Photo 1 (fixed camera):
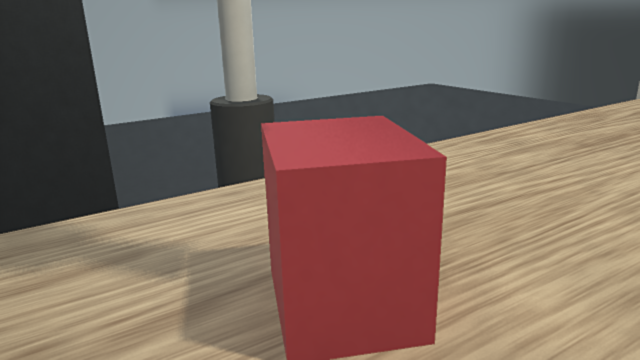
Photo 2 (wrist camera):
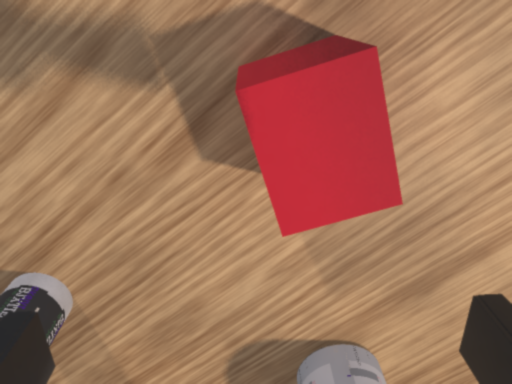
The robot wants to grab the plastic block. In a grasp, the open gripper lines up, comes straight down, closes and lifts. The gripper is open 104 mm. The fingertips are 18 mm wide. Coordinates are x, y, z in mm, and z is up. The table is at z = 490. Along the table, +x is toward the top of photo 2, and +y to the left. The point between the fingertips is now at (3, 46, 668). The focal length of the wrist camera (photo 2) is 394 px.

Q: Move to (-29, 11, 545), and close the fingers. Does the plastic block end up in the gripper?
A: No
